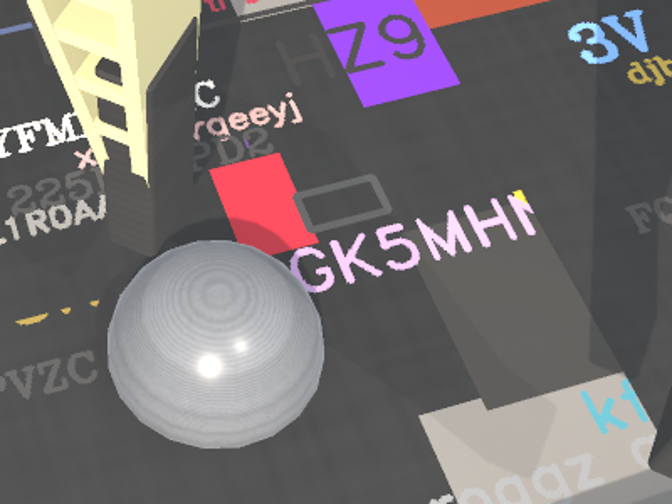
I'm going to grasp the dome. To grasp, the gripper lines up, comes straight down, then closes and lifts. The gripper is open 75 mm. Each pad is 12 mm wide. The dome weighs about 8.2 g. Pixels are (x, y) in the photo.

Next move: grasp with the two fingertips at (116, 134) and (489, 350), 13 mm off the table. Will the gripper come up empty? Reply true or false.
true
